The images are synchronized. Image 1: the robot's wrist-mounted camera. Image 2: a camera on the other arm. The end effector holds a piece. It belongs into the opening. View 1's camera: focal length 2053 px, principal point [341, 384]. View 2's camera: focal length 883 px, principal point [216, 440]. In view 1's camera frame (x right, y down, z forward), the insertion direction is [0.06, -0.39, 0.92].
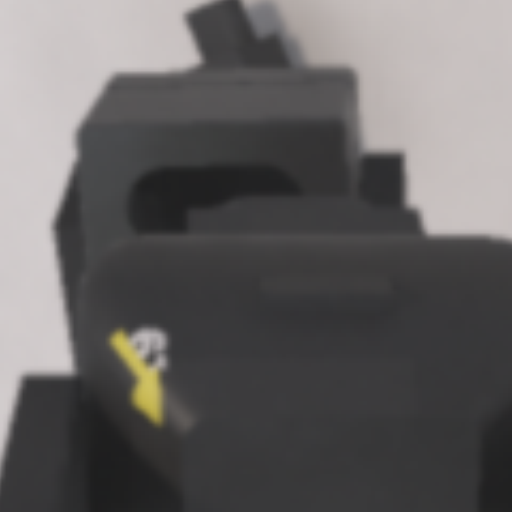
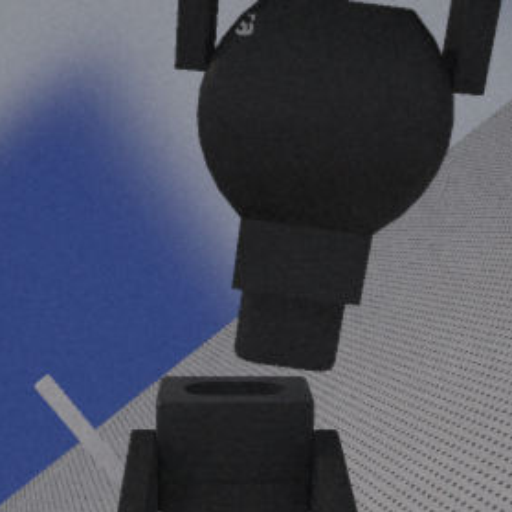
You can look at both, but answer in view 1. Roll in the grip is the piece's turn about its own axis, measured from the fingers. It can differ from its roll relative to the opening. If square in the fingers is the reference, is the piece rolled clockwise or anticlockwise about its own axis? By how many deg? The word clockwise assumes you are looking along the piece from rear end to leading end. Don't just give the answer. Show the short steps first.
Across its leading end, its midline runs from [211, 236] to [381, 235]
Square in the fingers, that would run from [211, 236] to [381, 235]
So it's rolled about 0°
Answer: 0 deg
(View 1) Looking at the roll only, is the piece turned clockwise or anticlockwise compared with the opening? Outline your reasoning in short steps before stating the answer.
Across its leading end, its midline runs from [211, 236] to [381, 235]
Matched to the opening, that would run from [211, 241] to [381, 230]
So it's rolled about 4° clockwise
Answer: clockwise
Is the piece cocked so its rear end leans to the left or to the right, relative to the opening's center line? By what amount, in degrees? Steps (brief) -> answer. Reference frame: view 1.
Leading end at [296, 235]
50 mm back along its center line: [321, 440]
If it were straight, that would be at [250, 421]
The difference has a component of 73.8 px to the right
At about 11.45 px/mm, that's 73.8 / 11.45 = 6.4 mm
Its rear end leans asin(6.4 / 50) = 7° that way, so its leading end points to the left
Answer: 7 deg right
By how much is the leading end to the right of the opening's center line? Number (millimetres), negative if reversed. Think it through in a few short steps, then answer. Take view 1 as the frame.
Leading end at [296, 235], opening at [215, 207]
Gap along the axis ≈ 6.0 mm
Pushed straight in, it lands at [300, 218]
Its miss has a component of 84.9 px to the right
Scale that way ≈ 8.93 px/mm
Offset = 84.9 / 8.93 = 9.5 mm
Answer: 9.5
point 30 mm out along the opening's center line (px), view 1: [179, 302]
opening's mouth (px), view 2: [234, 388]
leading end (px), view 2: [283, 360]
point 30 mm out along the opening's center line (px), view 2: [235, 235]
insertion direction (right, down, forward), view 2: [0.00, 0.95, 0.33]
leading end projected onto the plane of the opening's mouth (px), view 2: [282, 390]
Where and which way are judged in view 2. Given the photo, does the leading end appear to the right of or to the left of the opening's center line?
right
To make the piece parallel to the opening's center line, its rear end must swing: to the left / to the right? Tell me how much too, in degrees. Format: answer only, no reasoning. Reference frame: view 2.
7 deg left
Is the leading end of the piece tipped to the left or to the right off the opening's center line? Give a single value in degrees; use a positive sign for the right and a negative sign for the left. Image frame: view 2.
-7
